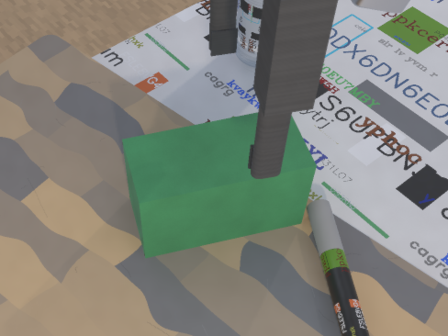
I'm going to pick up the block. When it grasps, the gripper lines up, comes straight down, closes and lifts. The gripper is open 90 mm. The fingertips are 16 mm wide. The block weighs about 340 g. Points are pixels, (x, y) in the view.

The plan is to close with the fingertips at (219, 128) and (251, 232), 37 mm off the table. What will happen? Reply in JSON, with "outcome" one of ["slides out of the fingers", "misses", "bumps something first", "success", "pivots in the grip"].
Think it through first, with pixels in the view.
Way in: clear.
The fingers overlap it by 28 mm from their tips.
Width at the pads: 53 mm
Once gripped, the pads press on it head-on.
Weight: about 340 g
Center of mass: (215, 183), 13 mm horizontally from the middle of where it's gripped
The pads can hold that.
Answer: {"outcome": "success"}
